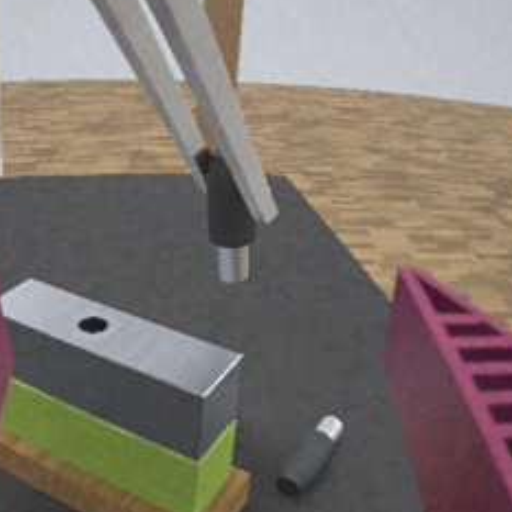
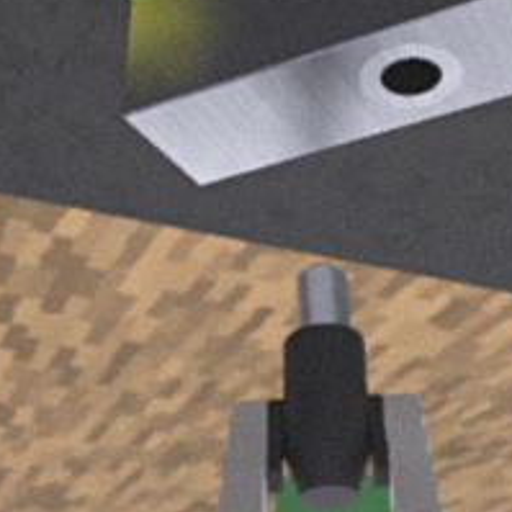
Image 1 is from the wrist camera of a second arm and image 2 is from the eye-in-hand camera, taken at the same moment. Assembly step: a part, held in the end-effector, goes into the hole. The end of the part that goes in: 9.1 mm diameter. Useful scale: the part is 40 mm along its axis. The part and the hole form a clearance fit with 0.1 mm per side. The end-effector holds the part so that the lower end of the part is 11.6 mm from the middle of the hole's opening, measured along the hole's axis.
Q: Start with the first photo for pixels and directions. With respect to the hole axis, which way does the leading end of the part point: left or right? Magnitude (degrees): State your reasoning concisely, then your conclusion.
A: Leading end at [232, 278]
30 mm back along its center line: [231, 186]
If it were straight, that would be at [242, 183]
The difference has a component of 11.5 px left
At about 3.6 px/mm, that's 11.5 / 3.6 = 3.2 mm
Its back end leans asin(3.2 / 30) = 6° that way, so its leading end points right
Final answer: right, 6°

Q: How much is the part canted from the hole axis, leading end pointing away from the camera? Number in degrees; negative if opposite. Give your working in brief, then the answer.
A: Leading end at [232, 278]
30 mm back along its center line: [231, 186]
If it were straight, that would be at [242, 183]
The difference has a component of 2.6 px closer to the camera
At about 1.26 px/mm, that's 2.6 / 1.26 = 2.1 mm
Its back end leans asin(2.1 / 30) = 4° that way, so its leading end points farther from the camera
Final answer: 4

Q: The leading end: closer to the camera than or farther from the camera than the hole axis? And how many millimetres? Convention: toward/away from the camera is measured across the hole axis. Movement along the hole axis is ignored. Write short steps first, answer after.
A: The first photo: leading end at [232, 278], hole at [93, 325]
The second photo: leading end at [321, 273], hole at [411, 76]
Let g be the gap along the axis, d the offset away from the first photo's camera, and s the offset to the right in the first photo
s ≈ 40.5 mm
In the first photo it looks 12.9 mm out along the axis: 0.85 g + 0.53 d - 0.07 s = 12.9
In the second photo it looks -18.7 mm across the axis (right is positive): 0.75 d - 0.66 s = -18.7
Solving: g = 11.8 mm, d = 10.7 mm
Final answer: farther, 10.7 mm

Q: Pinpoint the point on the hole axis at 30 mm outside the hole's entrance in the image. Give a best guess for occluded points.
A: [91, 230]

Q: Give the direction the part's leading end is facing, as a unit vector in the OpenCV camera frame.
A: [0.04, 0.82, 0.58]

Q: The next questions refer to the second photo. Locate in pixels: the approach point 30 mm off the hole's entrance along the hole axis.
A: [428, 257]

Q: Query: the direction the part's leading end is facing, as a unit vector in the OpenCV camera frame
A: [-0.07, -0.77, 0.63]

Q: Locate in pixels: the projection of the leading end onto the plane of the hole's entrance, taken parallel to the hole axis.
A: [319, 216]

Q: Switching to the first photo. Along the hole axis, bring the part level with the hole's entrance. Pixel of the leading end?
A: [229, 311]
